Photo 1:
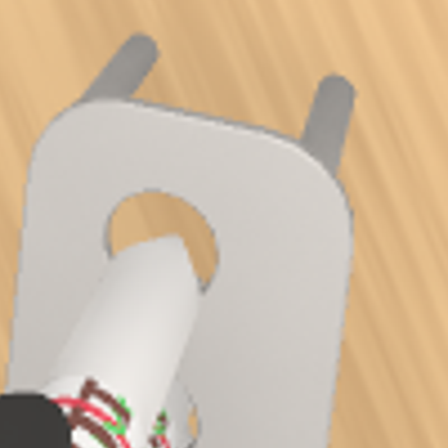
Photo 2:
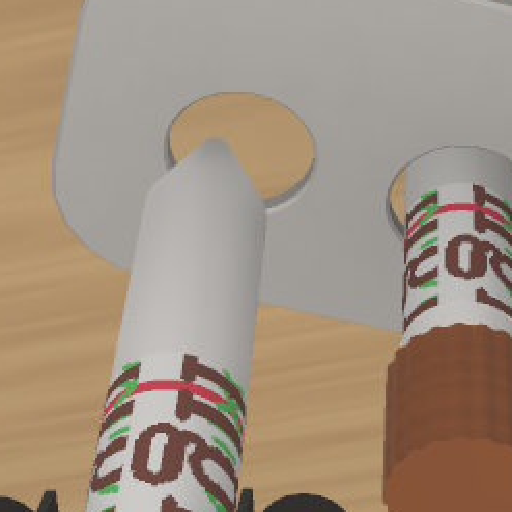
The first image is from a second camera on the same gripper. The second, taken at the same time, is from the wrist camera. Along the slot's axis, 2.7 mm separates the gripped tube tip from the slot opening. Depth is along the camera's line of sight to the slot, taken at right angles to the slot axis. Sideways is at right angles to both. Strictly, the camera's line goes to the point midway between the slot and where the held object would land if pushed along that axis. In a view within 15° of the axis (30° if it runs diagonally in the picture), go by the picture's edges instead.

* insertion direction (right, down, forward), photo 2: [-0.01, -0.68, 0.74]
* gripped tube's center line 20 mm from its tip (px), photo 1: [122, 354]
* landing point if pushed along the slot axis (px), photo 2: [218, 131]
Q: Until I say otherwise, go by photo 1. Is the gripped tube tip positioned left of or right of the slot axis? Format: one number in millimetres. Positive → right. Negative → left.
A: +1.2
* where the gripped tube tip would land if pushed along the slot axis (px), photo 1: [179, 233]
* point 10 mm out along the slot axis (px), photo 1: [135, 298]
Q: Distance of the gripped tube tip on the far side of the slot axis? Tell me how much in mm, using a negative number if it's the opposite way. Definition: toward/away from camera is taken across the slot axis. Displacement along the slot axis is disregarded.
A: -2.9
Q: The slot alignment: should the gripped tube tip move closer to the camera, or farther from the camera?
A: farther
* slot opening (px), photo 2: [240, 155]
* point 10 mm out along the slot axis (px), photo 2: [231, 226]
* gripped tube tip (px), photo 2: [215, 149]
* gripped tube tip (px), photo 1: [173, 245]
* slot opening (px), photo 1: [159, 249]
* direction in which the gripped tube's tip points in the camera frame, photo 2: [-0.01, -0.68, 0.74]
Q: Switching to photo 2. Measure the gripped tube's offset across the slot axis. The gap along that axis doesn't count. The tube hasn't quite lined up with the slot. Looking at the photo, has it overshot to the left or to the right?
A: It has overshot to the left.
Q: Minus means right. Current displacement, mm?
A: 2.2 mm
